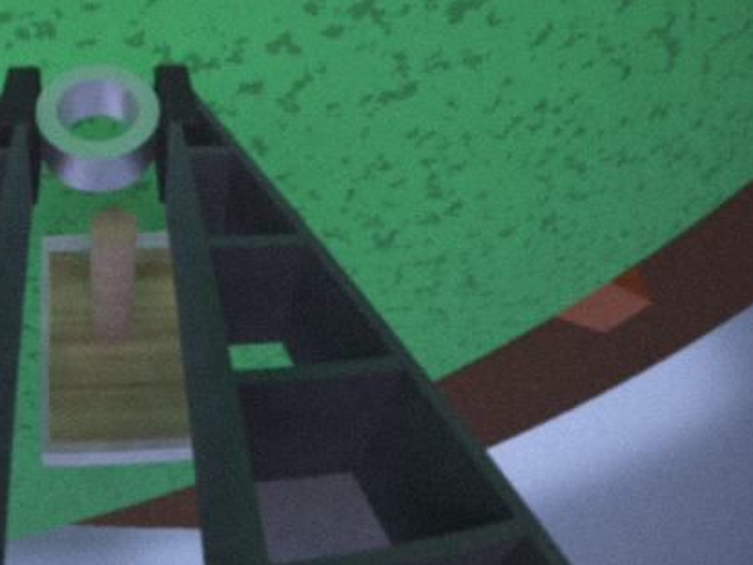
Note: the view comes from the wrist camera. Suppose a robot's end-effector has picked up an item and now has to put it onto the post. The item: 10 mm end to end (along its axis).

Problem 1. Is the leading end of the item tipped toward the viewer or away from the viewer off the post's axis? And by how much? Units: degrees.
2.6° away
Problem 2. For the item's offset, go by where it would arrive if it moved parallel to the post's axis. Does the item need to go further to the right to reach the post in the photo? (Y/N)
Y
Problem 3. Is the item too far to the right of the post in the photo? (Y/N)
N
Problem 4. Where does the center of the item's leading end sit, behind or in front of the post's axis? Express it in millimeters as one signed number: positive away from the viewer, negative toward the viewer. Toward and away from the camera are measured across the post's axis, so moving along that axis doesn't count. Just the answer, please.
+1.6
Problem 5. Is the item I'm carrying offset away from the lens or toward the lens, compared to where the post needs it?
It's offset away from the lens.
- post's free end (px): (113, 224)
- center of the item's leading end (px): (98, 144)
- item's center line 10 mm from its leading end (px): (97, 110)
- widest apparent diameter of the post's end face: 48 px
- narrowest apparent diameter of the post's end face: 40 px
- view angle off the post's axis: 33.7°
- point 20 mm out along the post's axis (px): (114, 167)
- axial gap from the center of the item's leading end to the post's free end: 25.1 mm
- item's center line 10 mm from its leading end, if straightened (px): (98, 108)
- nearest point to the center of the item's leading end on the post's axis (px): (114, 150)
